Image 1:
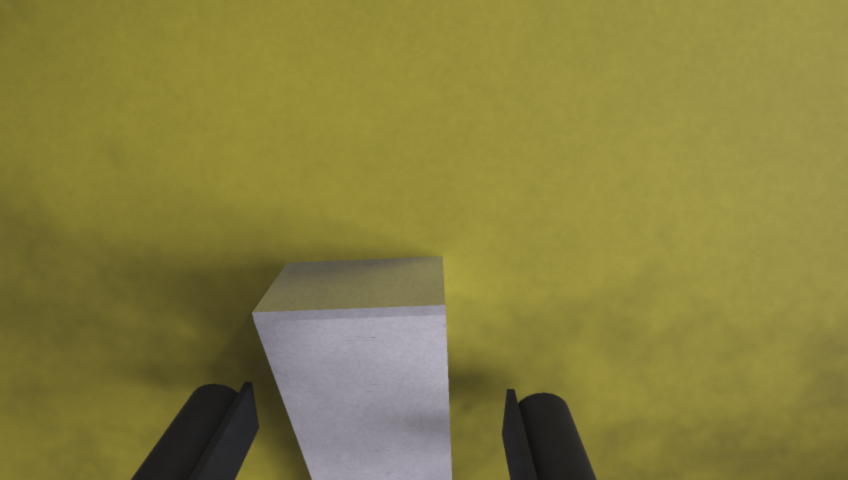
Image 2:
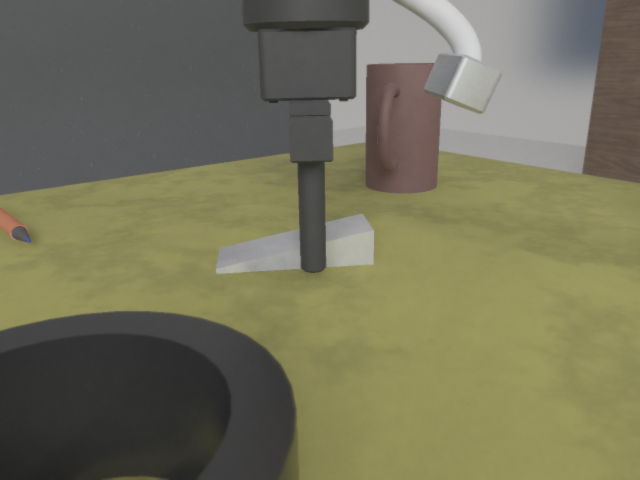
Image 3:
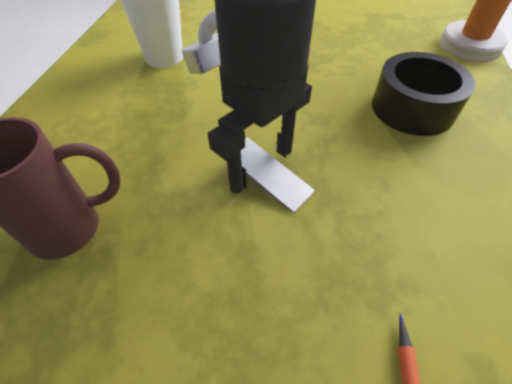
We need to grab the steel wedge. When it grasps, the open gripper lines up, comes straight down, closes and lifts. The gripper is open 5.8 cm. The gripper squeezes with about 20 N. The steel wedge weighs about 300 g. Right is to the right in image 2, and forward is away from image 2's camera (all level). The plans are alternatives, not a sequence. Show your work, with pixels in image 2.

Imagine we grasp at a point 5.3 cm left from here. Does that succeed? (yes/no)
Open fingertips: (230, 231) and (218, 264)
Their height above the table: 0.8 cm
Way in: clear.
Between the pads: nothing. They close 0.3 cm short of it.
Answer: no

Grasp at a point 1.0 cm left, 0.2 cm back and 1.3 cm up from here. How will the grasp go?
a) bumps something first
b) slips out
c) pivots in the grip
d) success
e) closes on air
Open fingertips: (294, 213) and (294, 243)
Their height above the table: 2.0 cm
Way in: clear.
Between the pads: nothing. They close 0.7 cm short of it.
Answer: e

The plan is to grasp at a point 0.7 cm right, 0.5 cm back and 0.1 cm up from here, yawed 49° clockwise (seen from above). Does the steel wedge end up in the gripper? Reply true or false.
Open fingertips: (285, 259) and (356, 235)
Their height above the table: 0.9 cm
Way in: a finger hits the steel wedge at (362, 220).
Answer: false

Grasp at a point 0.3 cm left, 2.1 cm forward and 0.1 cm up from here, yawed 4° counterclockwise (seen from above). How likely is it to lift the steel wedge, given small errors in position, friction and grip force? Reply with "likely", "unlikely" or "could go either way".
Open fingertips: (303, 220) and (312, 249)
Their height above the table: 0.9 cm
Way in: a finger hits the steel wedge at (323, 239).
Answer: unlikely

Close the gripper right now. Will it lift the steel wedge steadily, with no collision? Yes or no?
Open fingertips: (310, 230) and (313, 263)
Their height above the table: 0.8 cm
Way in: clear.
The fingers overlap it by 0.8 cm from their tips.
Width at the pads: 3.4 cm
Once gripped, the pads press on it head-on.
Weight: about 300 g
Center of mass: (312, 246), 0.0 cm horizontally from the middle of where it's gripped
The pads can hold that.
Answer: Yes
